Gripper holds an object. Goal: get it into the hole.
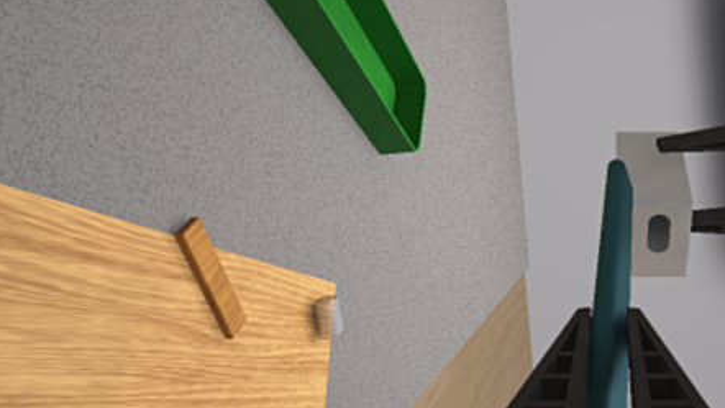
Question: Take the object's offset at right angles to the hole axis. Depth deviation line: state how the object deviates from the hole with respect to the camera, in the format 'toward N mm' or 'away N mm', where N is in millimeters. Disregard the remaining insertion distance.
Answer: toward 23 mm

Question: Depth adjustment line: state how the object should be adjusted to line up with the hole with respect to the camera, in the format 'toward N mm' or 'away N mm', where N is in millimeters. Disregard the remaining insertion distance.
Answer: away 23 mm

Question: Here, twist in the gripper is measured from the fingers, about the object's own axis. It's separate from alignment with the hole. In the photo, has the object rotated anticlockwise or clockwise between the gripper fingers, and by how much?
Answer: It has rotated 17° anticlockwise between the fingers.

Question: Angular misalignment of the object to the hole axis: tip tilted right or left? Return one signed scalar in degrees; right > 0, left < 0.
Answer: 2

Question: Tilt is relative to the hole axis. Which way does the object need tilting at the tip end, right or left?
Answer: Left

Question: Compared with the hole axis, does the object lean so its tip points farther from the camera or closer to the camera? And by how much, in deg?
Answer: Farther, 3°

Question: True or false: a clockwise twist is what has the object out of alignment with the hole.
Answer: False

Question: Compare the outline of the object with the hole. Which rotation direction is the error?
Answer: Counterclockwise

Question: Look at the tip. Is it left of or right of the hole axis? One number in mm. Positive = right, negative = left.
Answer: -11
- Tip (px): [620, 178]
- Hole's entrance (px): [658, 234]
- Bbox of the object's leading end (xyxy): [607, 159, 633, 197]
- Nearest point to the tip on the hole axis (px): [658, 236]
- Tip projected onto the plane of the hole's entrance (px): [620, 176]
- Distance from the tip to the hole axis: 25 mm
